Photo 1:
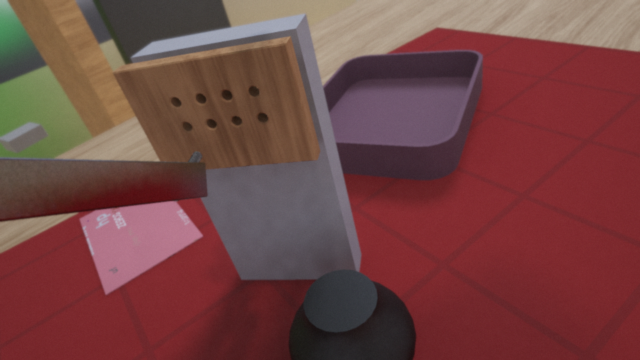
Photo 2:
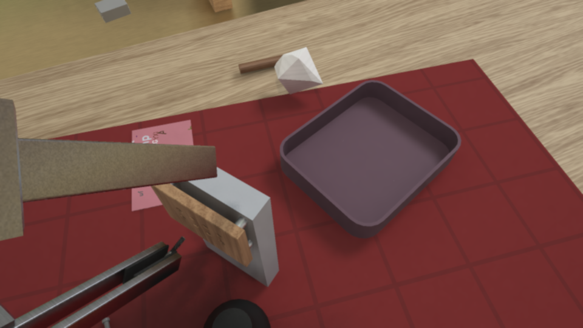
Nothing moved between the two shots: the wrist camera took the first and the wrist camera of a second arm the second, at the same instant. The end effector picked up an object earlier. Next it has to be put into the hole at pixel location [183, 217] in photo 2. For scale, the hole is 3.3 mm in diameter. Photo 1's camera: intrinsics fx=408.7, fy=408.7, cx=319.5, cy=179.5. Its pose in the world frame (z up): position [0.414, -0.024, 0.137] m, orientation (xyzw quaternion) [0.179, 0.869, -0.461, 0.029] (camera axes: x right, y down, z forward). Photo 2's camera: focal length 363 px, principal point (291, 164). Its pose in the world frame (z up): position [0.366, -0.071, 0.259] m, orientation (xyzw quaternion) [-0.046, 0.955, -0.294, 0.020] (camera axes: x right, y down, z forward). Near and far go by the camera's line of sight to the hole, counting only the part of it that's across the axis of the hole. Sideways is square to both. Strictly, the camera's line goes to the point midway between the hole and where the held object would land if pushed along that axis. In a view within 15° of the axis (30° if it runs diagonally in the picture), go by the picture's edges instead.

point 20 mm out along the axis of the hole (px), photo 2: (156, 248)
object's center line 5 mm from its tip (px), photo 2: (177, 245)
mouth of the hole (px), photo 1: (186, 127)
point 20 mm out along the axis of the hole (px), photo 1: (156, 164)
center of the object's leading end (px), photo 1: (198, 154)
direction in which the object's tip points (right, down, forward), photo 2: [0.55, -0.73, 0.40]
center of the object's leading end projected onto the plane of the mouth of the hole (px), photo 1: (207, 142)
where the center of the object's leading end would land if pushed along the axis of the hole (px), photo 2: (192, 226)
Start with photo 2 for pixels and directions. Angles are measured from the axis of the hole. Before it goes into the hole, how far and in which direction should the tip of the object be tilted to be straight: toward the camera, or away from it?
4° away from the camera
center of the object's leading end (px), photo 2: (183, 237)
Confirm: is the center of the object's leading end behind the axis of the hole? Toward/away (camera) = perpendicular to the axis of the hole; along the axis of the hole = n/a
yes
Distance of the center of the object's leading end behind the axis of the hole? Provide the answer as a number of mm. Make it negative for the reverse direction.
3.2
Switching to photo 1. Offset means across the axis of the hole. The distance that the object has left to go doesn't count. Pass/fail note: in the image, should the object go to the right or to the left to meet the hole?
To the left
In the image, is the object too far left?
No
